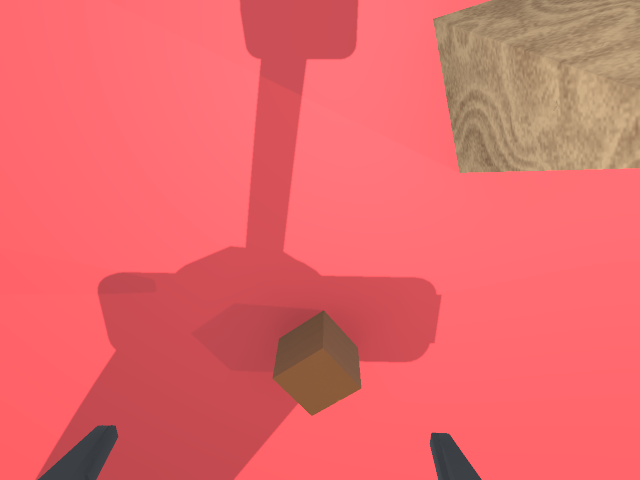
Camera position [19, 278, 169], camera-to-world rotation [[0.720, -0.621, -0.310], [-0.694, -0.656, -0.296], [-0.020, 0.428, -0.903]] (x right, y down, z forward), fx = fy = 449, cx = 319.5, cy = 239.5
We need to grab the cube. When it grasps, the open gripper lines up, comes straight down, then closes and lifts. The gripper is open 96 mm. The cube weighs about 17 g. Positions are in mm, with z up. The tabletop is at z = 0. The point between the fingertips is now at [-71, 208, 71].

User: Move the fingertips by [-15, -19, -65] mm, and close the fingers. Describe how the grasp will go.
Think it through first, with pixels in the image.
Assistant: Open fingertips: [192, 354] and [400, 358]
Their height above the table: 6 mm
Way in: clear.
The fingers overlap it by 20 mm from their tips.
Width at the pads: 34 mm
Once gripped, the pads press on it about 10° from head-on.
Weight: about 17 g
Center of mass: [317, 362], 4 mm horizontally from the middle of where it's gripped
The pads can hold that.
Answer: It's held firmly, and lifts cleanly.

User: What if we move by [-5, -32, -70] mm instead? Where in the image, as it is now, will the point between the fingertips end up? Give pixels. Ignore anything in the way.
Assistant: [331, 353]

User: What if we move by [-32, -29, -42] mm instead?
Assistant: [281, 425]

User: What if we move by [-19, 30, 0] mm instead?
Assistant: [158, 411]

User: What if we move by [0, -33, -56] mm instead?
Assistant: [342, 370]
